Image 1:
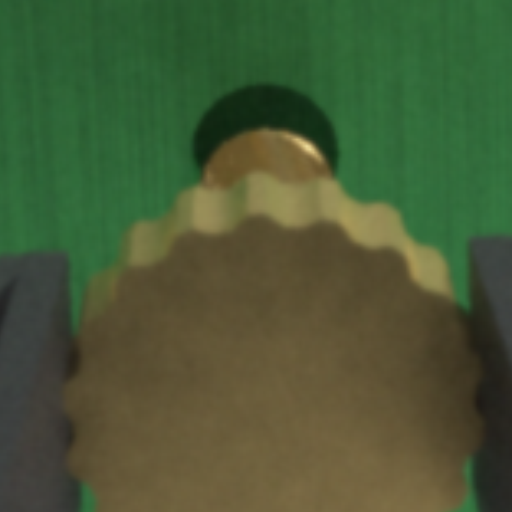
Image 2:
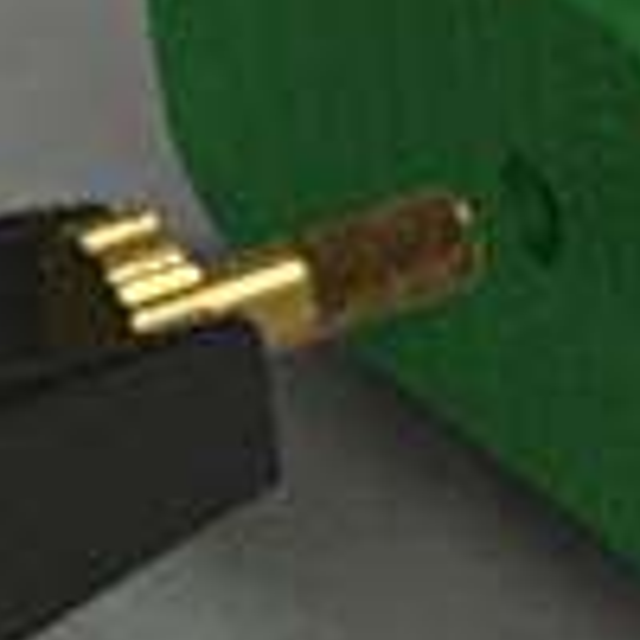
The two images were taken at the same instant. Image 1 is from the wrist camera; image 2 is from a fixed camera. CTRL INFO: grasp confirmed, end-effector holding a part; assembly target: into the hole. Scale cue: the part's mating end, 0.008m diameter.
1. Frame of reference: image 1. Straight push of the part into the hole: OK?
Yes. It's lined up and straight, so push it straight in.
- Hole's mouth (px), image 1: (264, 155)
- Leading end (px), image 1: (265, 193)
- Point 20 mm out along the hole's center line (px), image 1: (270, 282)
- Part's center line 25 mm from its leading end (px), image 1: (272, 377)
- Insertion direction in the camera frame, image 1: [-0.01, -0.20, 0.98]
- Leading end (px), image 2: (455, 237)
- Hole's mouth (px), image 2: (530, 211)
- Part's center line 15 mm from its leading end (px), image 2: (277, 298)
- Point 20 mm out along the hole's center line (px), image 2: (296, 292)
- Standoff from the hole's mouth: 7 mm
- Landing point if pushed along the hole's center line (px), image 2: (530, 211)
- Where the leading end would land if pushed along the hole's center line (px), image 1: (264, 155)
